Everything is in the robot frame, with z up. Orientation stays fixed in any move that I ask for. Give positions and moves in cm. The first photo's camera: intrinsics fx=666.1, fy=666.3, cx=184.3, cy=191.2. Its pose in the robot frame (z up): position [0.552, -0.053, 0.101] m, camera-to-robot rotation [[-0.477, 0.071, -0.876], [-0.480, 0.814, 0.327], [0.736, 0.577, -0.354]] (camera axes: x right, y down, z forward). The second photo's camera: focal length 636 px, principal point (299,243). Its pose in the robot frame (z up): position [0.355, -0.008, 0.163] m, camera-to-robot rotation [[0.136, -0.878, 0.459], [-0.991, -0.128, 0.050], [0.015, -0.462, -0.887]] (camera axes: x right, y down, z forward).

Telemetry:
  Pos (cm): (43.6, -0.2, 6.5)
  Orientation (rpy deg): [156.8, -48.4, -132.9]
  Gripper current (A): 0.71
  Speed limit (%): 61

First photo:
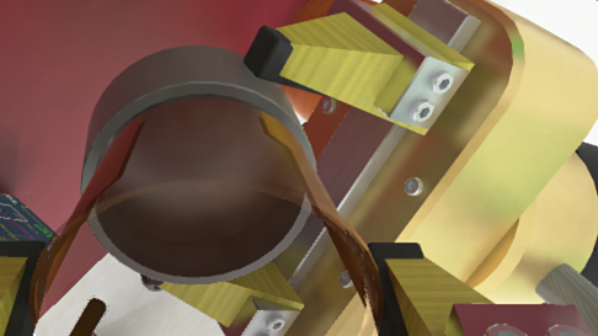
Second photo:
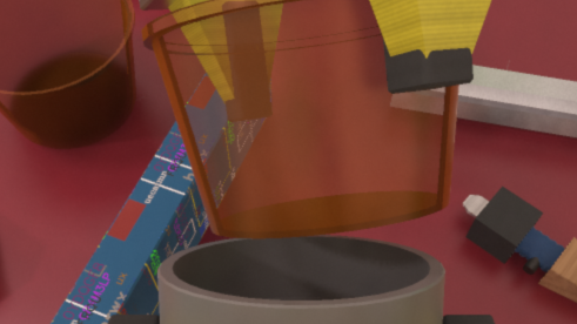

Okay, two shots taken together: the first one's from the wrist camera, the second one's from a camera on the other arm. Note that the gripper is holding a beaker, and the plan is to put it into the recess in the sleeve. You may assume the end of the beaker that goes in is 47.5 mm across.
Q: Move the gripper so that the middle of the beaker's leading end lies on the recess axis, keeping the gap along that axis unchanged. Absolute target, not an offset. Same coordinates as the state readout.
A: (43.4, 0.3, 6.7)
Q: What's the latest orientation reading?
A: [156.8, -48.4, -132.9]
